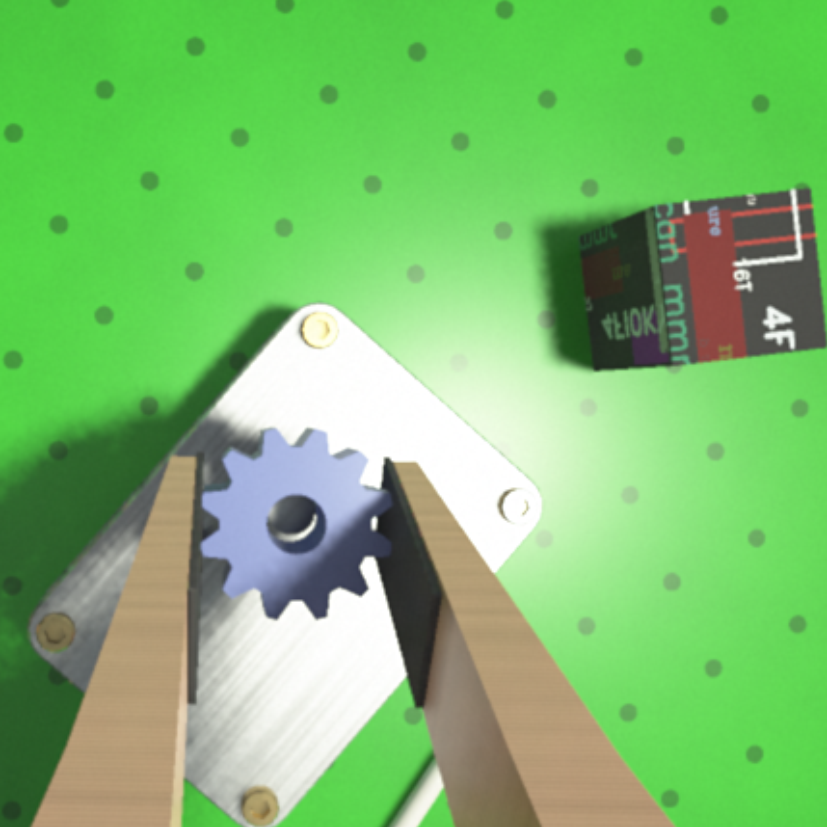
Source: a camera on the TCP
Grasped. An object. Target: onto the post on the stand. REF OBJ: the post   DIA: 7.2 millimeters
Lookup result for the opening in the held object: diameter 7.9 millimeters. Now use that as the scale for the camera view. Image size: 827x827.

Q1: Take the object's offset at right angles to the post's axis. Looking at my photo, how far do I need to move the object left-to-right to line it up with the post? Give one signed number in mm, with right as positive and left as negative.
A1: +0.8 mm
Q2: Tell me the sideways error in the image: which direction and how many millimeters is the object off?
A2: Left, 0.8 mm
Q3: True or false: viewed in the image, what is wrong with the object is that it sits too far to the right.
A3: False
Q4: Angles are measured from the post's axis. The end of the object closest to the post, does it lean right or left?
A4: It leans right.
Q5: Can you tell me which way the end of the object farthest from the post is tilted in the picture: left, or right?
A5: Left
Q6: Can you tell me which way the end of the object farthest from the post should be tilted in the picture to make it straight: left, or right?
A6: Right
